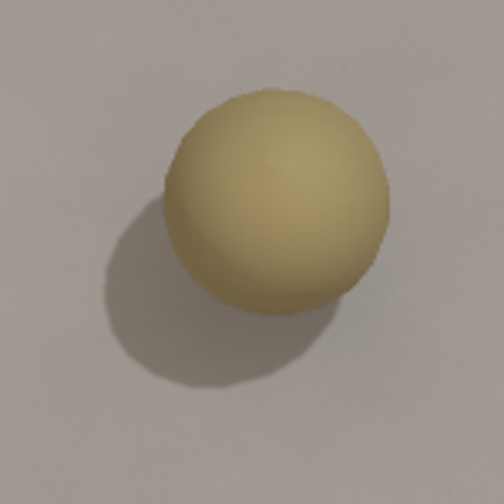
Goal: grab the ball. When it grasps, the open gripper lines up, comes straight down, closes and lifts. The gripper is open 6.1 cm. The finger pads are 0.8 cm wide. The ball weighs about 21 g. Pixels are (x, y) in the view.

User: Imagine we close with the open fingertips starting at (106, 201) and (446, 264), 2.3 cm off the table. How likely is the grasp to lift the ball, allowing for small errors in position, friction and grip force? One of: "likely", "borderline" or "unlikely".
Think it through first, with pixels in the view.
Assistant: Way in: clear.
The fingers overlap it by 1.7 cm from their tips.
Width at the pads: 3.8 cm
Once gripped, the pads press on it about 15° from head-on.
Weight: about 21 g
Center of mass: (276, 202), 0.7 cm horizontally from the middle of where it's gripped
The pads can hold that.
Answer: likely
